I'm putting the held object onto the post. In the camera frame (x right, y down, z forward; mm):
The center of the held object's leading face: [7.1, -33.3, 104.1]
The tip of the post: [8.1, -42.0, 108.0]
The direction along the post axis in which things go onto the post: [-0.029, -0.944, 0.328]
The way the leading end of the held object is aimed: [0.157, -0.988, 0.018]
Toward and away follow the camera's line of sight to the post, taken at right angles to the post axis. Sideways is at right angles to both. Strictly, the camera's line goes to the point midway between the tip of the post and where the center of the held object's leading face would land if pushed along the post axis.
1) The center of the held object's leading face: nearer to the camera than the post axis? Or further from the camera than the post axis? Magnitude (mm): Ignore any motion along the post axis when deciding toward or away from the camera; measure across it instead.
1 mm nearer
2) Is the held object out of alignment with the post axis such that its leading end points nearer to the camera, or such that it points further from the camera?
Nearer
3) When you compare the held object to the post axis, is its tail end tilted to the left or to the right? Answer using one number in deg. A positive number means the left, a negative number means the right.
+12.5
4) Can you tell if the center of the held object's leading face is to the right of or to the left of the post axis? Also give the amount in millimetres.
1 mm left
